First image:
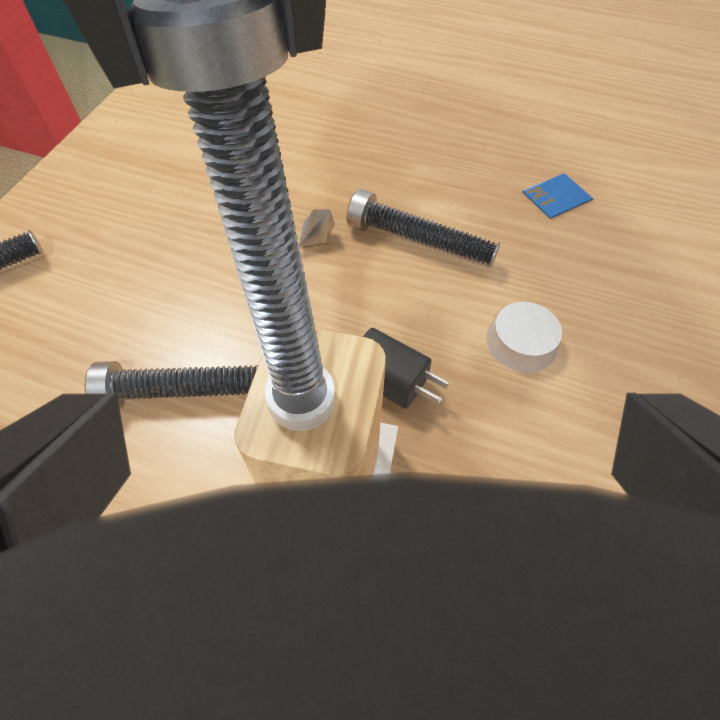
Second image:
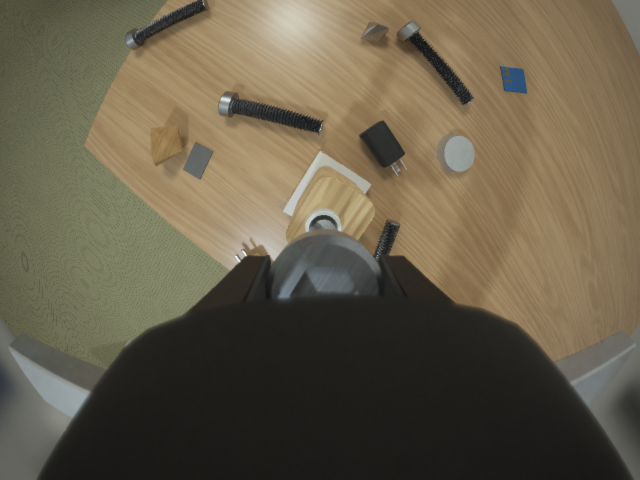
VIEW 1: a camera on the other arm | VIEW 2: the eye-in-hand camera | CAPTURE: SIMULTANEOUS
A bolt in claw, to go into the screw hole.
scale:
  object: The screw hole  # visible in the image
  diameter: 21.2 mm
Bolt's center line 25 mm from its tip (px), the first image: (285, 327)
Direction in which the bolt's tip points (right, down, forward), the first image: [0.08, 0.67, 0.74]
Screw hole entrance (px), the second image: (323, 228)

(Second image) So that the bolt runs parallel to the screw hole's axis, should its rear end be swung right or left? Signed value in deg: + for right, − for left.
0
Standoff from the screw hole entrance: 9.9 mm
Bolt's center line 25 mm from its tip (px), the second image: (323, 239)
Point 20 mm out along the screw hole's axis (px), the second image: (323, 238)
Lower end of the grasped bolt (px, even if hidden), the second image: (323, 233)

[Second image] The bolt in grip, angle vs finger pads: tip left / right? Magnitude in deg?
1° right
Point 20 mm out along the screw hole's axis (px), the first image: (294, 361)
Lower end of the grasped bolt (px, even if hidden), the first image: (297, 376)
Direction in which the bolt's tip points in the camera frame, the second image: [0.01, -0.16, 0.99]
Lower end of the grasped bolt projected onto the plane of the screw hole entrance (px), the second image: (323, 229)

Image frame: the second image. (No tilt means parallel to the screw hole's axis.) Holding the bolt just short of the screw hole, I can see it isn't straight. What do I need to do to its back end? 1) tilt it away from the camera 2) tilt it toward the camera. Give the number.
1
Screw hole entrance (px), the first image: (299, 389)
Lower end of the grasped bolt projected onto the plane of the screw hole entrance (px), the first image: (299, 389)

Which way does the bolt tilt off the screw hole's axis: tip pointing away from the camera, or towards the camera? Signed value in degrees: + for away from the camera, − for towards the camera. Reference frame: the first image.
-12

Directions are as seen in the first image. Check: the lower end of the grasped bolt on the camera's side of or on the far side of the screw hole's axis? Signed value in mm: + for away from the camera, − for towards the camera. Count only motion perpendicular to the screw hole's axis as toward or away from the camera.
0.0
